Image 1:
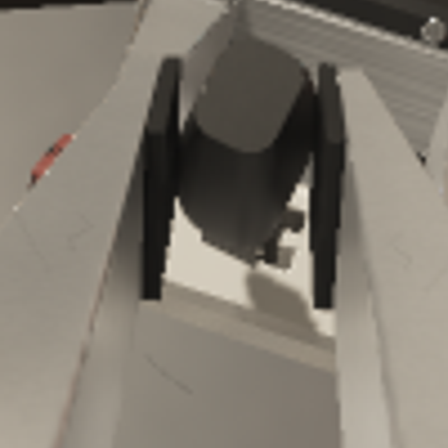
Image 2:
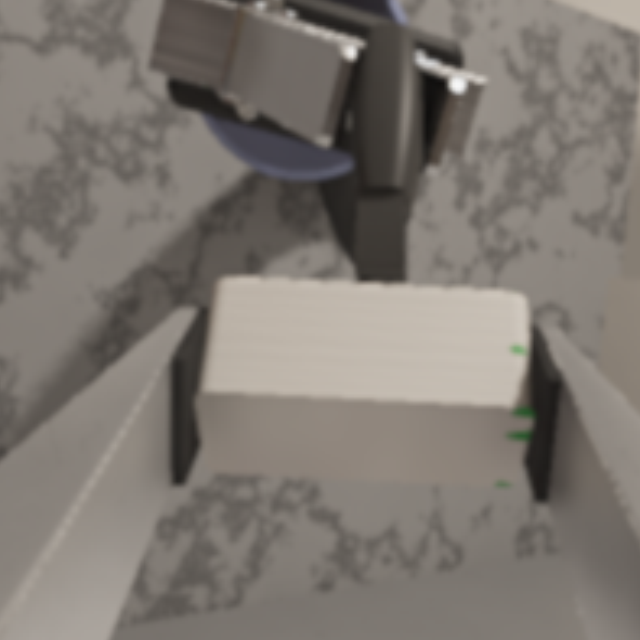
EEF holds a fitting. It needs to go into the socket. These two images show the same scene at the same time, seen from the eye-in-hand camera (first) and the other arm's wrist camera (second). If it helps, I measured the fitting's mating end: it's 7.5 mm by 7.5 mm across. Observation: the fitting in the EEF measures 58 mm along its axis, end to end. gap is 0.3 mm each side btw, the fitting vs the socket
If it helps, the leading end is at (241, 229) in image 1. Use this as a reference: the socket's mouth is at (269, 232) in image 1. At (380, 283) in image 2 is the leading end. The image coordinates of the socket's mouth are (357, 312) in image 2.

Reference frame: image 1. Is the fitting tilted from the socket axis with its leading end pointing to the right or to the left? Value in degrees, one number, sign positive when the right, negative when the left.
0

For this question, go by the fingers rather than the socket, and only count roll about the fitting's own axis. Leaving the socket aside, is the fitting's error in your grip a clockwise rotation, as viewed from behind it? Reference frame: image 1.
Yes

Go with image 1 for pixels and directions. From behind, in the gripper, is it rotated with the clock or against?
with

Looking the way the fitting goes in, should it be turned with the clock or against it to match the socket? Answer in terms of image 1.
Against it

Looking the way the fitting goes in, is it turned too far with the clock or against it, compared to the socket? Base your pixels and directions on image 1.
With it

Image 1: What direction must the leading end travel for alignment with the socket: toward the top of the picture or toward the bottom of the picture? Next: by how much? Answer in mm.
Up, 1.3 mm

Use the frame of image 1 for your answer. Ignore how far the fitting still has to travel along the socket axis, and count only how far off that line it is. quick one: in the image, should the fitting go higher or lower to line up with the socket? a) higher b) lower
a

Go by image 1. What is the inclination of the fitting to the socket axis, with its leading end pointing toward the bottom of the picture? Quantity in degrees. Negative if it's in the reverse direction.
0

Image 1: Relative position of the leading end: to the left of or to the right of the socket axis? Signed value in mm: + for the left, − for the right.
+3.8

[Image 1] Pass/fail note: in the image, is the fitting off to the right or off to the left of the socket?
Off to the left
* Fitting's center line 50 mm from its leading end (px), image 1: (248, 119)
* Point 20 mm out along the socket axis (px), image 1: (274, 198)
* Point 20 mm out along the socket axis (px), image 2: (363, 213)
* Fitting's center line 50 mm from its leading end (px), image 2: (389, 74)
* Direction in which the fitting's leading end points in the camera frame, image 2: [-0.02, 0.79, -0.61]
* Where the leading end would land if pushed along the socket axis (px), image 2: (378, 323)
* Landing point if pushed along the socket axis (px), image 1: (240, 242)
